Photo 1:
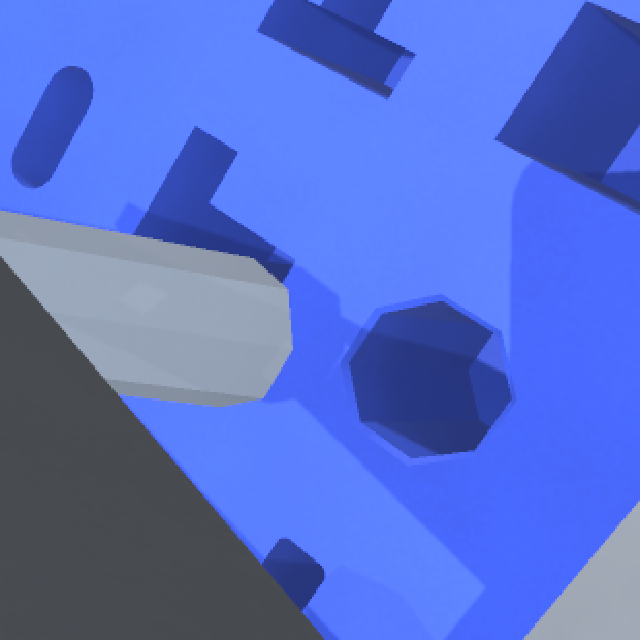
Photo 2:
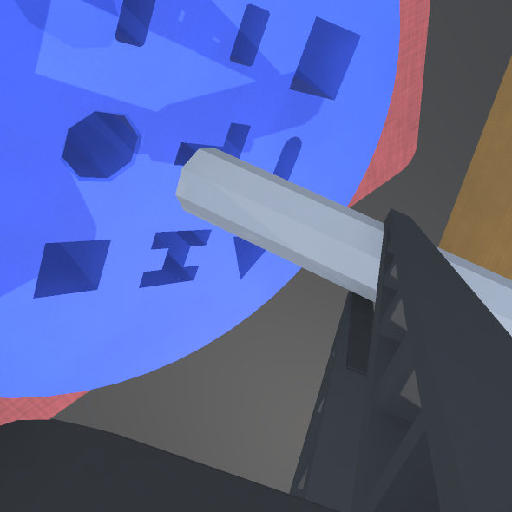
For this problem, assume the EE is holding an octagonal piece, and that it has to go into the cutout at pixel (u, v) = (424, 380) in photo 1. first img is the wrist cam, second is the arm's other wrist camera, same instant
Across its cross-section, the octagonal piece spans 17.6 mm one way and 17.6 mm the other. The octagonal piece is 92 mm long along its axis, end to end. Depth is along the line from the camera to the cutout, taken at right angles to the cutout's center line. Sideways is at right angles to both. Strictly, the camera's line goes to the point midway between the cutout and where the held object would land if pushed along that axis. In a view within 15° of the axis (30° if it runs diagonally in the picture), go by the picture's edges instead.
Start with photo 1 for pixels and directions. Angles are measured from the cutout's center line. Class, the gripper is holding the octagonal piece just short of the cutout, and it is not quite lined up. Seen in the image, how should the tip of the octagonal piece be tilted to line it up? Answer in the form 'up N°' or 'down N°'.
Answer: up 3.8°

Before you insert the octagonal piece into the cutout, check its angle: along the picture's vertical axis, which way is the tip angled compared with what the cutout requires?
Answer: Down

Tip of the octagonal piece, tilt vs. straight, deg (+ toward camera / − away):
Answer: 17.8°

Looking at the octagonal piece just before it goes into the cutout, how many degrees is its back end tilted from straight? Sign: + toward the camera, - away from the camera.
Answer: -17.8°

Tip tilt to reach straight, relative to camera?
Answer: 17.8° away from the camera.

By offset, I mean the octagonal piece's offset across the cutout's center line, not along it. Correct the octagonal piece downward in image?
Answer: Yes

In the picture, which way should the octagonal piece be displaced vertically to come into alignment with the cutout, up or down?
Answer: Down

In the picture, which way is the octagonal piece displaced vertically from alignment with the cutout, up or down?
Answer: Up

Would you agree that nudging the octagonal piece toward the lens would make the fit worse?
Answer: No

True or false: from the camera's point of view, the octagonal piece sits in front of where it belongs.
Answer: False
